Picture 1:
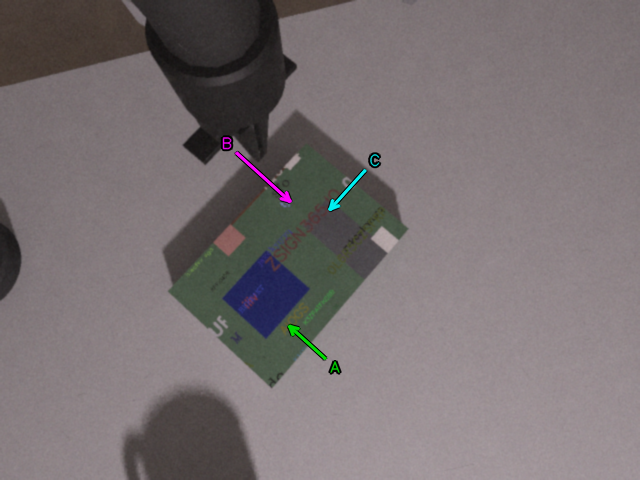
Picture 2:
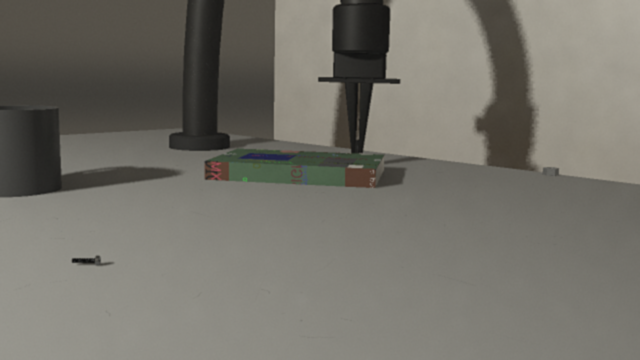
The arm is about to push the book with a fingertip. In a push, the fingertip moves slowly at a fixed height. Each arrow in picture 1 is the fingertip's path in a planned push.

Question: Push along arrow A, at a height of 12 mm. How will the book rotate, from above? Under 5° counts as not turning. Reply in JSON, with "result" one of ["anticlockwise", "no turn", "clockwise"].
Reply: {"result": "clockwise"}
